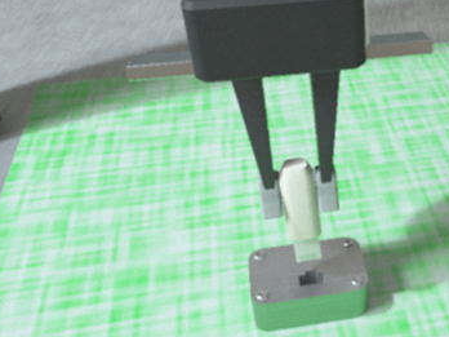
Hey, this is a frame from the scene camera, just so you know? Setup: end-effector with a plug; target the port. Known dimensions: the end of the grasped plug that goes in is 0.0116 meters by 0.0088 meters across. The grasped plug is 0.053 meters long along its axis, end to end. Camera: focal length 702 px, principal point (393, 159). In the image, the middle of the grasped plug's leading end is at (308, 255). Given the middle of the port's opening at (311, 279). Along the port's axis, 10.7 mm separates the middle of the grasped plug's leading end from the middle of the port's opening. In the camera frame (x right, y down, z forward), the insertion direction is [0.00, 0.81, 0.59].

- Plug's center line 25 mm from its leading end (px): (302, 214)
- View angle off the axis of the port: 45 degrees
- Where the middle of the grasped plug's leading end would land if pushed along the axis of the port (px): (310, 272)
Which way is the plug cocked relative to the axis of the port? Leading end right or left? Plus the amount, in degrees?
Right, 2 degrees
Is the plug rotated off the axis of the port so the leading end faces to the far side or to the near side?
Near side
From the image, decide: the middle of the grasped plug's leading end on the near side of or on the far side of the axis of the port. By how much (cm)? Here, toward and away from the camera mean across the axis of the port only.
Far side, 0.48 cm
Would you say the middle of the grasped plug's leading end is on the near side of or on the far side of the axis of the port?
Far side
